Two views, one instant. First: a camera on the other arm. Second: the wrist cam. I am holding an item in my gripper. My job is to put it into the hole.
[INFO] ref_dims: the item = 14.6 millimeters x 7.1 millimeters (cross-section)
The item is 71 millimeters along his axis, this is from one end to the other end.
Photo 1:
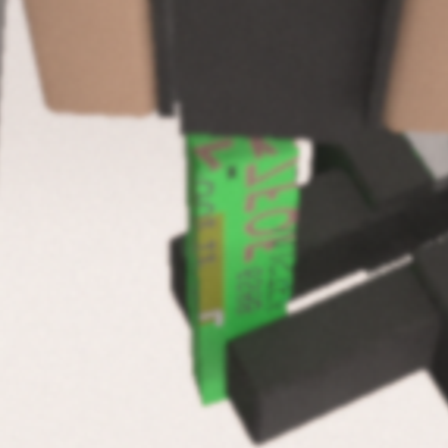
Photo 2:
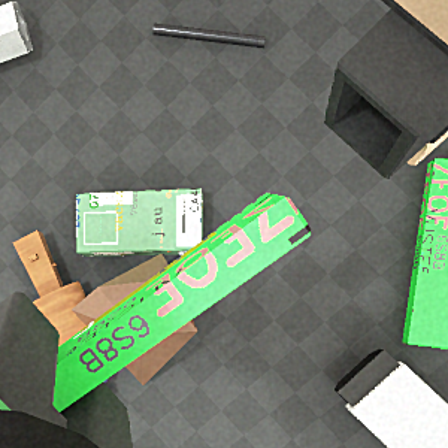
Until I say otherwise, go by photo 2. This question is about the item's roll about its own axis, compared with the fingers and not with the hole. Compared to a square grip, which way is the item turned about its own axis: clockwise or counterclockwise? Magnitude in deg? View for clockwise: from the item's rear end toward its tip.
9° counterclockwise
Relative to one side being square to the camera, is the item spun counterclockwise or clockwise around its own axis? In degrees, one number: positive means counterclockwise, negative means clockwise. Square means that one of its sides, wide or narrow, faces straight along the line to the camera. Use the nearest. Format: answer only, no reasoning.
-11
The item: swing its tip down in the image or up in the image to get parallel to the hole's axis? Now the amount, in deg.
8° up
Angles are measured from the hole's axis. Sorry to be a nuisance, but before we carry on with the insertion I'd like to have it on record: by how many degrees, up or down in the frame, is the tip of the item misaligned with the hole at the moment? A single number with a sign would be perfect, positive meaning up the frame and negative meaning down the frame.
-8°
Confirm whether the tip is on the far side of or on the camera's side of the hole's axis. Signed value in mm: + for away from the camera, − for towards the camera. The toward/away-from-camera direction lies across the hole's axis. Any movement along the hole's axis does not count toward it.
3
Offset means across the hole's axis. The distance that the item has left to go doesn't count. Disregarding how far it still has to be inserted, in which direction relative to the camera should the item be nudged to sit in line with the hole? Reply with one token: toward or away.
toward
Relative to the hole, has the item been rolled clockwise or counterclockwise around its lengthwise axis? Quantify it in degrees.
20° clockwise
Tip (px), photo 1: (241, 138)
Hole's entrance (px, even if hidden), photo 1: (271, 90)
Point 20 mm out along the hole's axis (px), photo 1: (267, 163)
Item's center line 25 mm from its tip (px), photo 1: (239, 237)
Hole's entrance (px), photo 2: (363, 128)
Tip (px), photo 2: (290, 210)
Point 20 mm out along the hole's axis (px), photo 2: (262, 223)
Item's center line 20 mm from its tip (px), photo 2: (189, 283)
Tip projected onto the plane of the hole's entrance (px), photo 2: (364, 140)
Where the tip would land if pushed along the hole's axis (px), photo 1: (242, 82)
